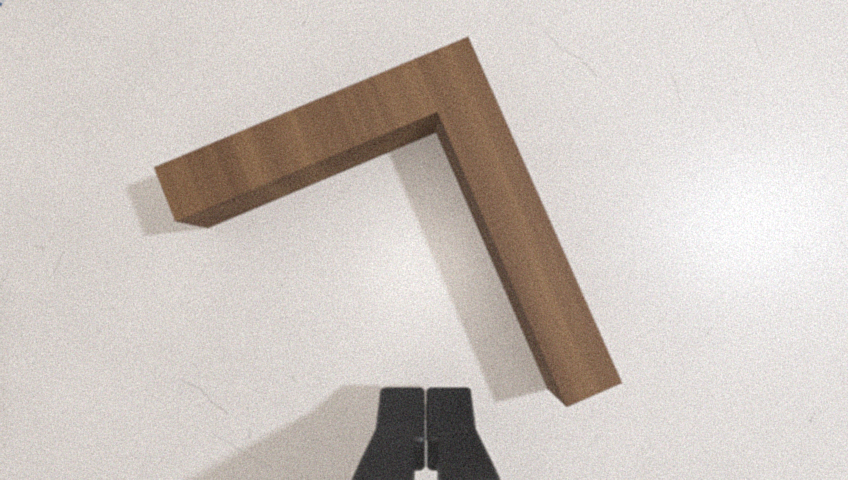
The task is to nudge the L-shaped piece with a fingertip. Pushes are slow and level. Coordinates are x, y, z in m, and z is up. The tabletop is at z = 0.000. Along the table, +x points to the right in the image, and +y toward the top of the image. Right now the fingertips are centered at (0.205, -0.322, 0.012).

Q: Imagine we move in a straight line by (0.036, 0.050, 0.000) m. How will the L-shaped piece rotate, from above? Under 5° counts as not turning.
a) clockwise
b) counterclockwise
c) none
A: b

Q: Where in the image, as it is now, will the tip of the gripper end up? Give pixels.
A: (568, 198)

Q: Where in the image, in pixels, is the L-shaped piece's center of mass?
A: (421, 190)

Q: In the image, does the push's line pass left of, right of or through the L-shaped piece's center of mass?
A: Right of it
